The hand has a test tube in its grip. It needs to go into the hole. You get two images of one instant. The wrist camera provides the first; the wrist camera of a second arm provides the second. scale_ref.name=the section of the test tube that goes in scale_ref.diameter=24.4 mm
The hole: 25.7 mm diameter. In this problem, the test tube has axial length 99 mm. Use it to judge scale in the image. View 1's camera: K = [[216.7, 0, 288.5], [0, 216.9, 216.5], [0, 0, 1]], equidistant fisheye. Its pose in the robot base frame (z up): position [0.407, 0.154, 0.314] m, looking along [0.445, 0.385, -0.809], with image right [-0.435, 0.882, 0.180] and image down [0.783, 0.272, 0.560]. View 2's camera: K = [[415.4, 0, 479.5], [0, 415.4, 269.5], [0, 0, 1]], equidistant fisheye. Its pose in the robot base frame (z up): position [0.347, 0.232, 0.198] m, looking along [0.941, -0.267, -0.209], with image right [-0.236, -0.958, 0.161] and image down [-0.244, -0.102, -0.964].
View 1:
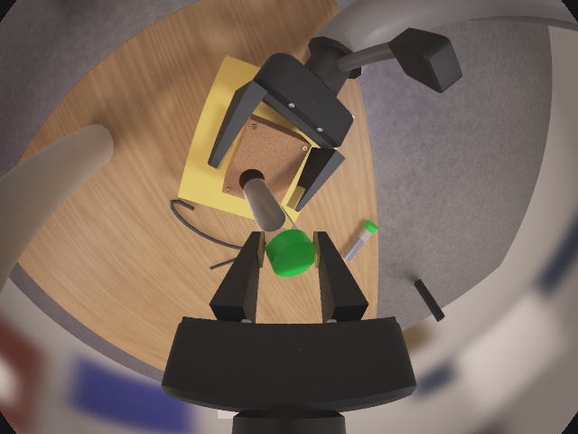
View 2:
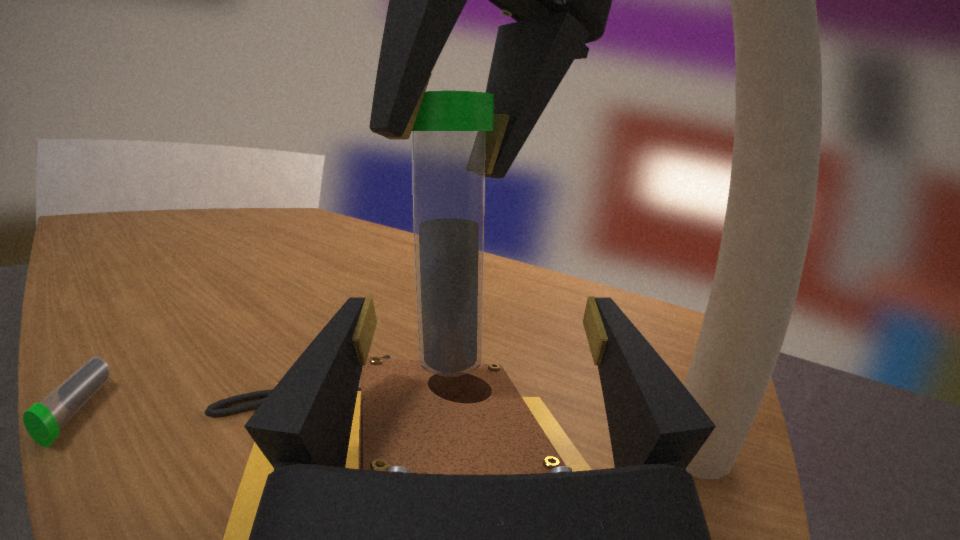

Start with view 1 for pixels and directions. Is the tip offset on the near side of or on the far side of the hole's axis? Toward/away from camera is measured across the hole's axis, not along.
Far side
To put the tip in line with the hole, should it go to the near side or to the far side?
Near side
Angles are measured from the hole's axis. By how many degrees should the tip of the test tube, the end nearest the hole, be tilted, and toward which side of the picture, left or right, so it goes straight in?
11° to the right
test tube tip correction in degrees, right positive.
11
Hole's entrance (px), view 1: (252, 181)
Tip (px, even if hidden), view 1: (255, 189)
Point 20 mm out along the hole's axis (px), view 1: (252, 190)
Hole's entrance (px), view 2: (459, 386)
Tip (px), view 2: (450, 361)
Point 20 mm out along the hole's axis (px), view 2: (467, 340)
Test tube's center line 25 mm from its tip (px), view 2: (449, 303)
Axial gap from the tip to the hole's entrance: 9.3 mm
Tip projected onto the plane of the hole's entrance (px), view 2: (447, 382)
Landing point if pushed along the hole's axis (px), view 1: (254, 185)
